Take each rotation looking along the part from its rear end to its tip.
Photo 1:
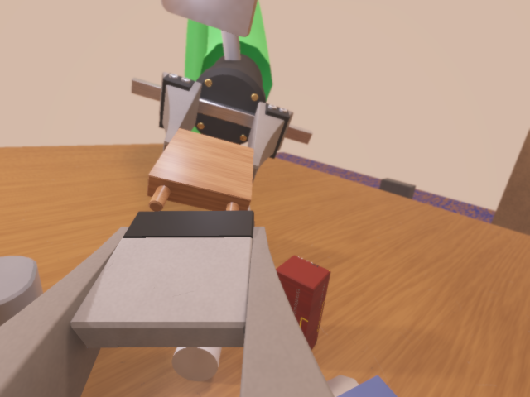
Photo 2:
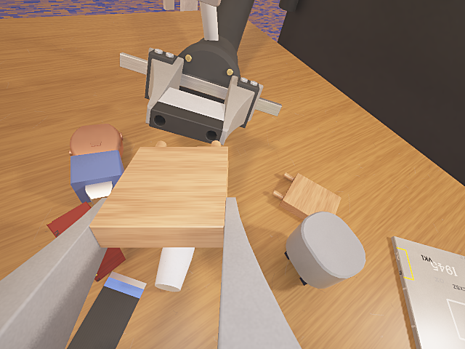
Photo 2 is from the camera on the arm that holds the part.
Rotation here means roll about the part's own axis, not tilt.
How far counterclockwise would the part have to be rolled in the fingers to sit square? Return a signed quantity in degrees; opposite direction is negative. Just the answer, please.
0.0
